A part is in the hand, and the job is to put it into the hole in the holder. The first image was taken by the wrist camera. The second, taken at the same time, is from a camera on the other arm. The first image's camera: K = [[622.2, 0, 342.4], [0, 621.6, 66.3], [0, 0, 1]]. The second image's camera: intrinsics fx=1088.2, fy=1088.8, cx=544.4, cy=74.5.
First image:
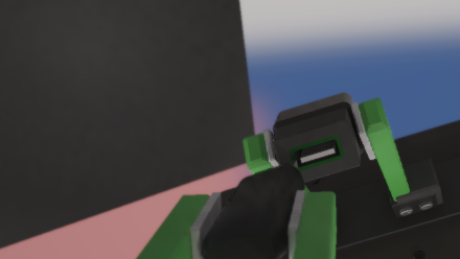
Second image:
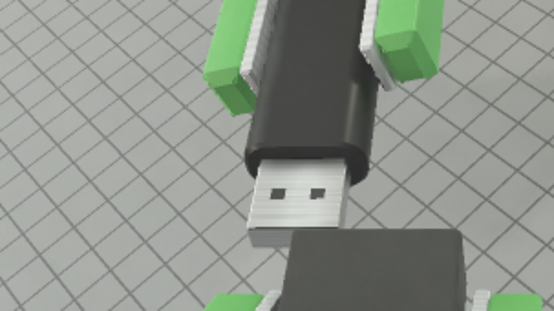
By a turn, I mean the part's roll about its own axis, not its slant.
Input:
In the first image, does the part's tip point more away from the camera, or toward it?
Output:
away
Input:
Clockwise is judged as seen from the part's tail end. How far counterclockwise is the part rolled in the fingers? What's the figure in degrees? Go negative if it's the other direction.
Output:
+16.8
